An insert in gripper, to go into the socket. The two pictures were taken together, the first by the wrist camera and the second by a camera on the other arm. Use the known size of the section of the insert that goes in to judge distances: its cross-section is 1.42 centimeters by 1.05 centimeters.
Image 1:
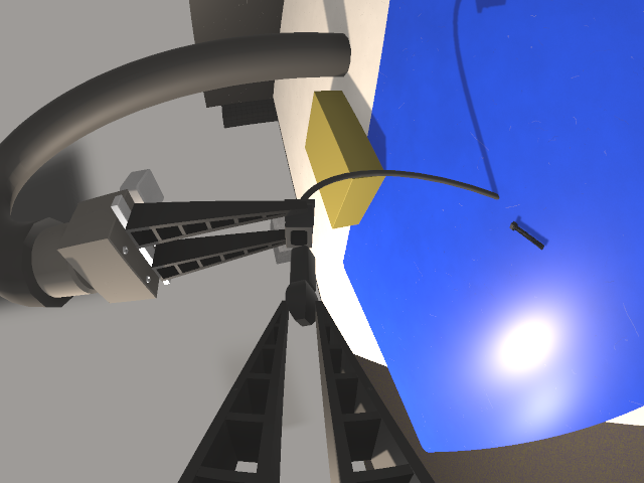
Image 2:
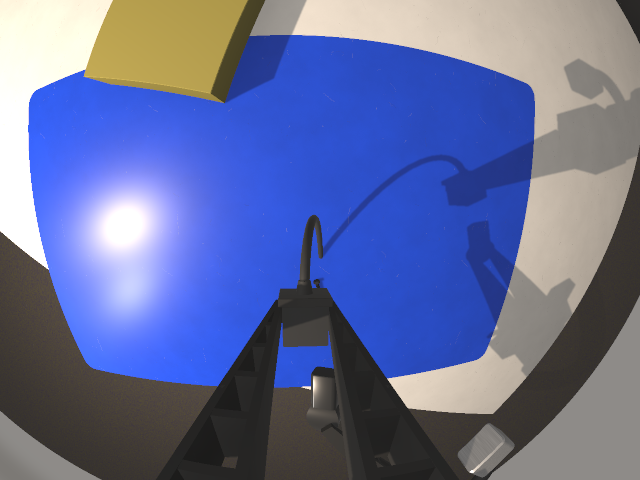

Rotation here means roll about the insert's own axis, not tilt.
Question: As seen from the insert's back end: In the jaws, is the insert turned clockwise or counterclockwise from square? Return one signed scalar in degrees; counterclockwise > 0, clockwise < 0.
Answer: 23
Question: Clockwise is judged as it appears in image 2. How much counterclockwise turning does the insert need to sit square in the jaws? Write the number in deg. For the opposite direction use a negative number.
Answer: 23
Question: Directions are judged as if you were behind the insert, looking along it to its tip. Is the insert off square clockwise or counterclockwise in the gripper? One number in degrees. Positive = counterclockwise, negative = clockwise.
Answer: 23
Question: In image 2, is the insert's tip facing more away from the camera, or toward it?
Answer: toward
